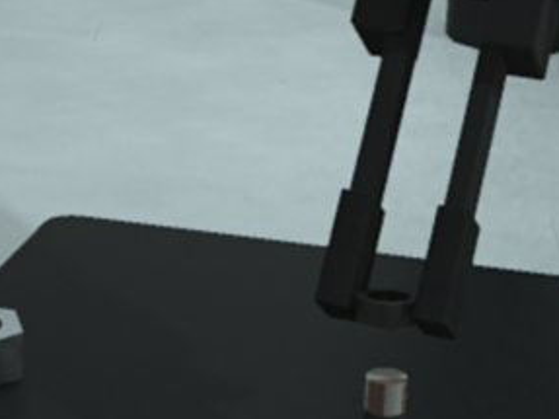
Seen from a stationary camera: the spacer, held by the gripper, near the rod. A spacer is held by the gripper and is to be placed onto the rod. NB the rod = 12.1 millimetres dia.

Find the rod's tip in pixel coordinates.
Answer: (386, 376)

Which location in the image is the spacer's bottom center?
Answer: (387, 319)

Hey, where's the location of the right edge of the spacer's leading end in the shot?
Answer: (420, 320)

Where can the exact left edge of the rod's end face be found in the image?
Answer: (366, 374)

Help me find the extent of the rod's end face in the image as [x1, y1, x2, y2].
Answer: [366, 367, 407, 384]

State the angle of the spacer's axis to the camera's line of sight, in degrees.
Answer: 74°

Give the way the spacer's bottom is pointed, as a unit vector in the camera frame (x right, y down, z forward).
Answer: [-0.02, 0.98, 0.17]

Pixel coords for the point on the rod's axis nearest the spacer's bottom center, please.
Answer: (389, 338)

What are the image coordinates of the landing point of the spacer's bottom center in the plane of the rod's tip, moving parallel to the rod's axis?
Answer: (385, 356)

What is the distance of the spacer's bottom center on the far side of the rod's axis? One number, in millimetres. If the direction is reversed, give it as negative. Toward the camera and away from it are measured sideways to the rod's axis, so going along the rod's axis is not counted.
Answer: 14.4

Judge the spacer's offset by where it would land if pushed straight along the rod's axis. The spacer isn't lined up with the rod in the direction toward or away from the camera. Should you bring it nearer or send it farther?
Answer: Nearer

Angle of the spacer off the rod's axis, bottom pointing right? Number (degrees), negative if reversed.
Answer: 2

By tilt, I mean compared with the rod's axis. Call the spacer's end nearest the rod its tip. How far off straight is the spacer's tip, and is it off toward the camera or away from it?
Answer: 7°, toward the camera

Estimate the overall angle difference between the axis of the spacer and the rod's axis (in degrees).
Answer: 7°
